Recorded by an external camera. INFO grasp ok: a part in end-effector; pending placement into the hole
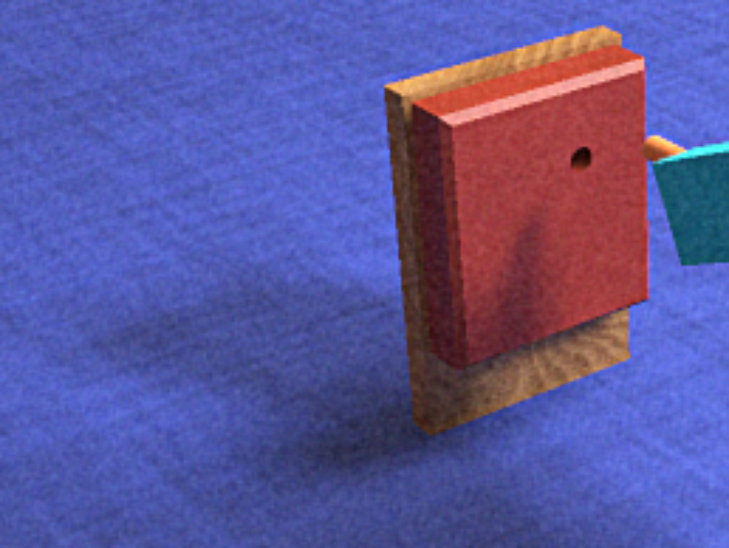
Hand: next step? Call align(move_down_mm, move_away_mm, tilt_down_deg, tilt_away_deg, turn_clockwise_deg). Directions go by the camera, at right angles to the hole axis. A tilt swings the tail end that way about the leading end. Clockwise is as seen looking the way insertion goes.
align(8.3, 6.4, 0, 1, 0)
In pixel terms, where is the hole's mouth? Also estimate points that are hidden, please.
[581, 159]
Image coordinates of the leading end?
[652, 147]
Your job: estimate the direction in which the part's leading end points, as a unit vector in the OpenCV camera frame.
[-0.60, -0.38, 0.70]
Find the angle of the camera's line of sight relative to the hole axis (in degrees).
41 deg
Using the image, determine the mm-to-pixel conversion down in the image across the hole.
5.0
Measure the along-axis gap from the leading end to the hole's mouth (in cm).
2.39 cm
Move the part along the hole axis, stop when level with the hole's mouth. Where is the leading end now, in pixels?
[578, 111]
